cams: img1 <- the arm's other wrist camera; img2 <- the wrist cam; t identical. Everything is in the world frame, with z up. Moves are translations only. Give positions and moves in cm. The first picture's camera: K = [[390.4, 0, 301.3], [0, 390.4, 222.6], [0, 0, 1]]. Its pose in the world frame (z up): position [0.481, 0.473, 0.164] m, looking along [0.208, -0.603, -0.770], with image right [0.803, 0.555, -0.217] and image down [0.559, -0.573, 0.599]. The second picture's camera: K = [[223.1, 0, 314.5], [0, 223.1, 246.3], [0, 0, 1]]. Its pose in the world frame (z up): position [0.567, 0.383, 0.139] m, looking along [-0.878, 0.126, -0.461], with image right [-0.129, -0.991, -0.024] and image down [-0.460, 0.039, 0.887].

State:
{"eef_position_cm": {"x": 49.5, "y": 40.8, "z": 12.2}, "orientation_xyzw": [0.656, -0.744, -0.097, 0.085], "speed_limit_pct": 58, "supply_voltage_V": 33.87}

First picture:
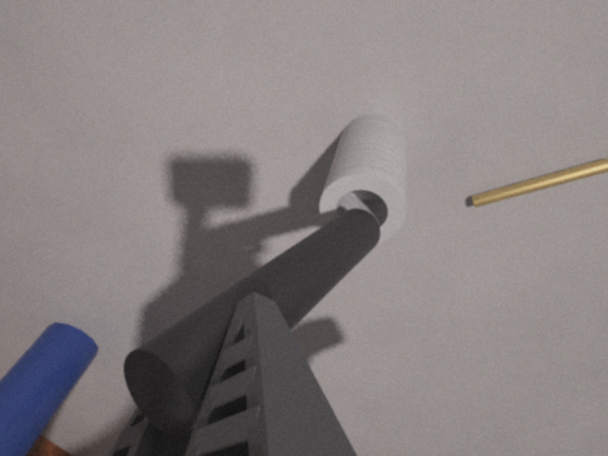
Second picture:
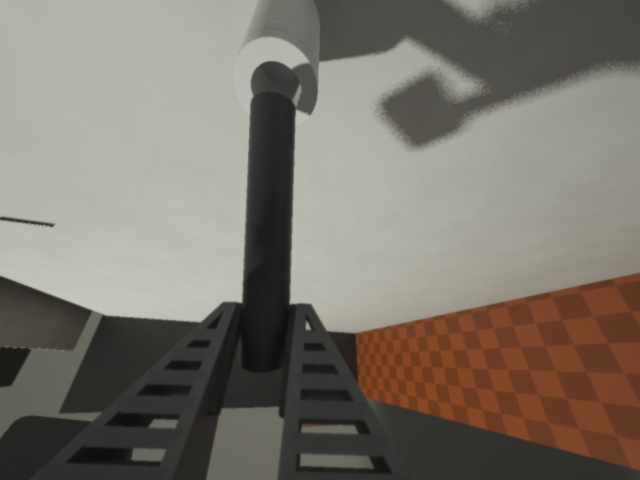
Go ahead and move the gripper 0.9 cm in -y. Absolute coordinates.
{"x": 49.5, "y": 39.9, "z": 12.2}
